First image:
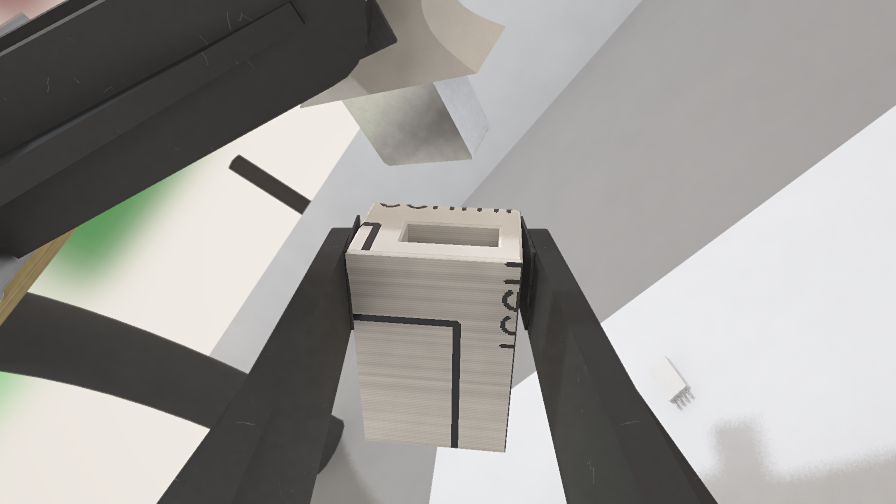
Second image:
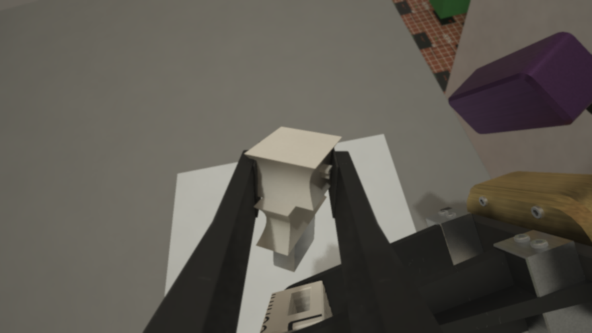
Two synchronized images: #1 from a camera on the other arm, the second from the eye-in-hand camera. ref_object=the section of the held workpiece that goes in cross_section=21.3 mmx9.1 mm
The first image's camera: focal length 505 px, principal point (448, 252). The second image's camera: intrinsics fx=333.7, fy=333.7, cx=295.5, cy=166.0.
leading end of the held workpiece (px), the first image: (437, 147)
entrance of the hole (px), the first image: (451, 233)
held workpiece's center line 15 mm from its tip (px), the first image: (399, 83)
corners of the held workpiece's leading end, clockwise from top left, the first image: (407, 138), (488, 128), (472, 159), (389, 166)
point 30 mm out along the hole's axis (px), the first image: (452, 97)
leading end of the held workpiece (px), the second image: (294, 252)
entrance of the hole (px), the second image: (299, 300)
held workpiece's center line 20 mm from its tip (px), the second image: (295, 213)
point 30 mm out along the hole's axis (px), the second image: (279, 233)
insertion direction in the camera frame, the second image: [0.28, 0.96, 0.03]
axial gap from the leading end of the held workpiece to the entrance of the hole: 21 mm
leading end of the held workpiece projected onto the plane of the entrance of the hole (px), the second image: (308, 300)
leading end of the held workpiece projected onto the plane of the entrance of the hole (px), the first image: (437, 241)
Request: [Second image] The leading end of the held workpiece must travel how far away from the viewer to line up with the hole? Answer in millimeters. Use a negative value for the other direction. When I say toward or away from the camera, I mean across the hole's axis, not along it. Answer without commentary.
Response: 3
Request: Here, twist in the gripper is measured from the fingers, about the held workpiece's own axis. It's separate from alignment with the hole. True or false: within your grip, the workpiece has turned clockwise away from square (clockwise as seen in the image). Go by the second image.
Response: True
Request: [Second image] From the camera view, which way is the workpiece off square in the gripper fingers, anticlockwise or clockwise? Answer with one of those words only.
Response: clockwise
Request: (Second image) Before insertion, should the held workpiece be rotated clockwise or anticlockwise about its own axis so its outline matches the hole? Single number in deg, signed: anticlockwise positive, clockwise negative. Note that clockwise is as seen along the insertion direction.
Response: 24
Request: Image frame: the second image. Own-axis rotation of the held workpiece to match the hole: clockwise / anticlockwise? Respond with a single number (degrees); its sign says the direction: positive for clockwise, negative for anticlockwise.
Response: -24
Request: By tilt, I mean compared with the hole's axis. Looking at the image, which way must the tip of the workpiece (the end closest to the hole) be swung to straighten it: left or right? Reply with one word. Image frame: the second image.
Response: right
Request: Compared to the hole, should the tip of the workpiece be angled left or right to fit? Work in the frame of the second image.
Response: Right.
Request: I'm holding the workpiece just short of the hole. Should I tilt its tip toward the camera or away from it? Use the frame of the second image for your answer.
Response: Toward the camera.
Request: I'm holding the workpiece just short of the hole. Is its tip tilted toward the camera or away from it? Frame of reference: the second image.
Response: Away from the camera.
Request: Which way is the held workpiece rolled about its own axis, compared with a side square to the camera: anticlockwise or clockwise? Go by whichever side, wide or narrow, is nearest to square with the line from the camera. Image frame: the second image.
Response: clockwise
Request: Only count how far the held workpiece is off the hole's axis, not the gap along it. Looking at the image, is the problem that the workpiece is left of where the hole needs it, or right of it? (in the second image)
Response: It's right of it.
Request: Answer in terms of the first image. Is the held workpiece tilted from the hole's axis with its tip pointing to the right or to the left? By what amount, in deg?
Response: 26 degrees right
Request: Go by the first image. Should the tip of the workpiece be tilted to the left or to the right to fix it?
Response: The tip should be tilted to the left.
